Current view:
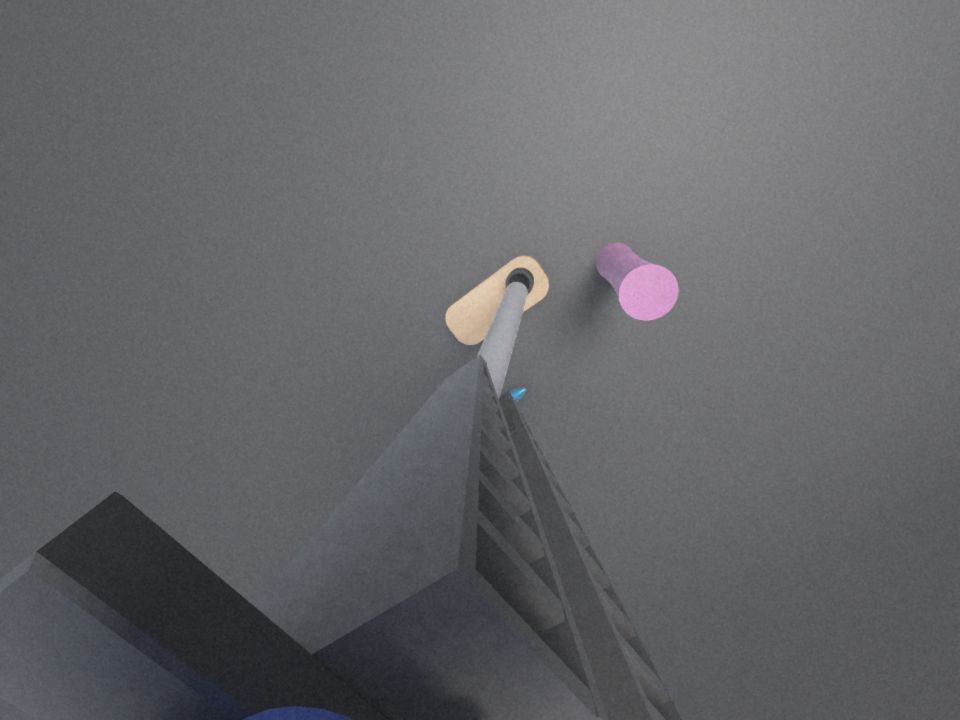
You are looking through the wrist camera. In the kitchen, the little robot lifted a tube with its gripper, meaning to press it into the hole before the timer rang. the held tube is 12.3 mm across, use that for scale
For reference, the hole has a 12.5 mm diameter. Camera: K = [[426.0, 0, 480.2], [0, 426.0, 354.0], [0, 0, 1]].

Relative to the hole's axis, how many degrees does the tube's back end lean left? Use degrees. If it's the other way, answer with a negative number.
1
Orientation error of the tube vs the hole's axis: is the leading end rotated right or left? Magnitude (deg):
Right, 1°
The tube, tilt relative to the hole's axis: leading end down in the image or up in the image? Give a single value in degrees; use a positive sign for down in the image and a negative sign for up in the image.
-7
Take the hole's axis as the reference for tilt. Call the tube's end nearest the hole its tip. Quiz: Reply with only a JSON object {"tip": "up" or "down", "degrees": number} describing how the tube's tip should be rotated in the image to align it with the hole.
{"tip": "down", "degrees": 7}
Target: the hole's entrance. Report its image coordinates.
(519, 284)
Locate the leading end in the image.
(516, 292)
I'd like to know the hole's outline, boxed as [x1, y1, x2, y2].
[508, 273, 529, 294]
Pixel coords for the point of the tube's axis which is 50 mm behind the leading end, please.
(504, 327)
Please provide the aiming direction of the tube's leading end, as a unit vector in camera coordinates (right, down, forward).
[0.18, -0.44, 0.88]
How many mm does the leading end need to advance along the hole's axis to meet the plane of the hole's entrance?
Can't tell exactly from nearly end-on: roughly 7 to 35 mm. A side view would settle it.
